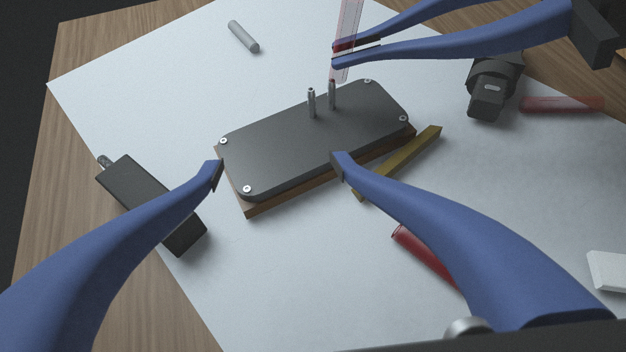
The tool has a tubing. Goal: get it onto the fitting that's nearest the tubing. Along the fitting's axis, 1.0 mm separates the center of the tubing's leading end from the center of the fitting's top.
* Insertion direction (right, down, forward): [0.07, 0.56, 0.82]
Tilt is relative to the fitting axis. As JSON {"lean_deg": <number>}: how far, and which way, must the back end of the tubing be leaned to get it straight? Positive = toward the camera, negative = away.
{"lean_deg": 4}
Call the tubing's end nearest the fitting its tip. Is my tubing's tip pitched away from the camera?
No.
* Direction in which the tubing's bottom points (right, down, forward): [-0.10, 0.61, 0.79]
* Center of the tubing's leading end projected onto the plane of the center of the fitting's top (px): (337, 80)
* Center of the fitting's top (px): (331, 80)
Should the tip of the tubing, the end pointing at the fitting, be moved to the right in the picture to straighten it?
Yes
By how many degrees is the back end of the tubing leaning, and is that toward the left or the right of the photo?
10°, toward the right.
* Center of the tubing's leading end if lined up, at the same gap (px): (331, 79)
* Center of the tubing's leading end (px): (337, 78)
